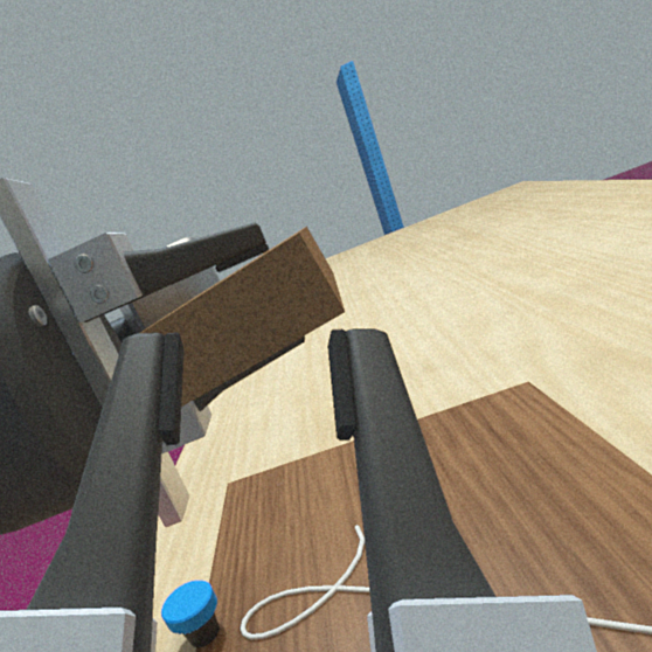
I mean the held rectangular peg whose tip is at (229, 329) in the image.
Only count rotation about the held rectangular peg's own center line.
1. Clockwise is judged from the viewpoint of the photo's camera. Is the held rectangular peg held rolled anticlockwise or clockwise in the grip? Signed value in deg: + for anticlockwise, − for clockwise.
+9
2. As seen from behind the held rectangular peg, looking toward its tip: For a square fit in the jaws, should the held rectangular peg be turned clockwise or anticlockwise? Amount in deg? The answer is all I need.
9° anticlockwise
